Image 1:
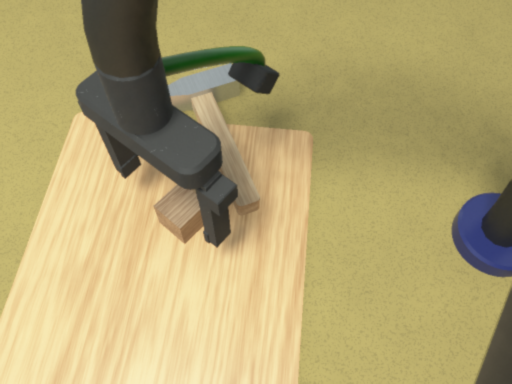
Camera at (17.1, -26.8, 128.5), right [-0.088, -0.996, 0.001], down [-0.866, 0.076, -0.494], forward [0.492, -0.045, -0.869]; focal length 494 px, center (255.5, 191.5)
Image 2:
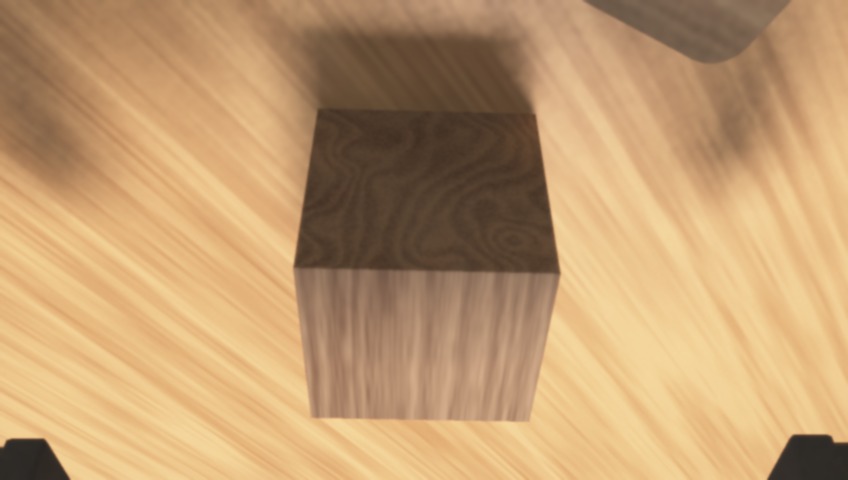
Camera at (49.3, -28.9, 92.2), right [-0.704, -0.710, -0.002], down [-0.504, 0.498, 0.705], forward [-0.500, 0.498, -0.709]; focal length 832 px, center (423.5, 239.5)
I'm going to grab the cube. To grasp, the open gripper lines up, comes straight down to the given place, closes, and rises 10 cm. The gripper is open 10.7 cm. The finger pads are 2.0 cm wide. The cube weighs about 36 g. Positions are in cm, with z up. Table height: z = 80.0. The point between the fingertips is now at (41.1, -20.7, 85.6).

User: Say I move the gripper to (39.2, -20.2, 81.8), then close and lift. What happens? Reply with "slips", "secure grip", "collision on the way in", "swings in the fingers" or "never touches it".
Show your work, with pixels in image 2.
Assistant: Open fingertips: (205, 345) and (738, 341)
Their height above the table: 1.8 cm
Way in: clear.
The fingers overlap it by 2.1 cm from their tips.
Width at the pads: 3.9 cm
Once gripped, the pads press on it head-on.
Weight: about 36 g
Center of mass: (423, 265), 1.9 cm horizontally from the middle of where it's gripped
The pads can hold that.
Answer: secure grip
